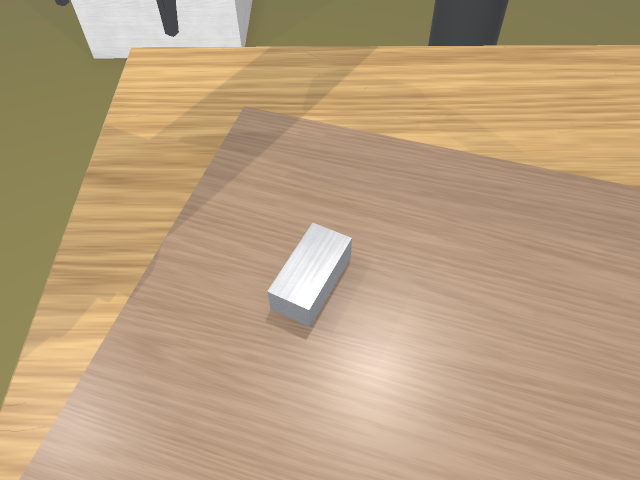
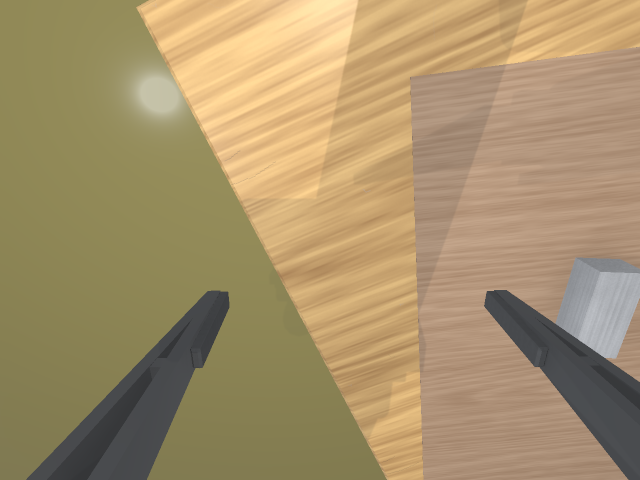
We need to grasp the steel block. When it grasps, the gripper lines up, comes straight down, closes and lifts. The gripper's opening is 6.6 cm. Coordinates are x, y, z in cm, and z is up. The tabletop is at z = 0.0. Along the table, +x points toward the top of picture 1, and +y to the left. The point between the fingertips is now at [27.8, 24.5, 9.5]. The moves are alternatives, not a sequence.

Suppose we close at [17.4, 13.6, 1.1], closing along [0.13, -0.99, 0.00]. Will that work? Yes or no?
Yes

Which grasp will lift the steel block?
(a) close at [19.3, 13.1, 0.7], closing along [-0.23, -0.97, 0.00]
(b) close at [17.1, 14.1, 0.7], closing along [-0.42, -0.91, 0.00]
(b)

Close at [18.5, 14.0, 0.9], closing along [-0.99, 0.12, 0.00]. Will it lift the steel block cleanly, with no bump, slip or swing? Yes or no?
No

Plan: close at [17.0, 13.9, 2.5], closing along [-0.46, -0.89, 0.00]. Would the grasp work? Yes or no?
No

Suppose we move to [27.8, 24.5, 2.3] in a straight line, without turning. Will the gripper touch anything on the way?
No

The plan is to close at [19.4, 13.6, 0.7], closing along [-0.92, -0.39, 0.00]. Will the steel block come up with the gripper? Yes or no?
No

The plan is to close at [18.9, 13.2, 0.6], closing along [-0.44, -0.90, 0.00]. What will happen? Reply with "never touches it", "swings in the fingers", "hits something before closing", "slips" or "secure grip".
secure grip

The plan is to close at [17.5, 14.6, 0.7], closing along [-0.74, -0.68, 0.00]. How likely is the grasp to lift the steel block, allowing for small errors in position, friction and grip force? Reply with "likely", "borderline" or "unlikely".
likely

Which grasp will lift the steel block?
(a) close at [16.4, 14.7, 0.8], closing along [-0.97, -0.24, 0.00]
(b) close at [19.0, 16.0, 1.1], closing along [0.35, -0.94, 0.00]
(a)

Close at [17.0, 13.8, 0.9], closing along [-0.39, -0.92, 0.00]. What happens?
It's held firmly, and lifts cleanly.
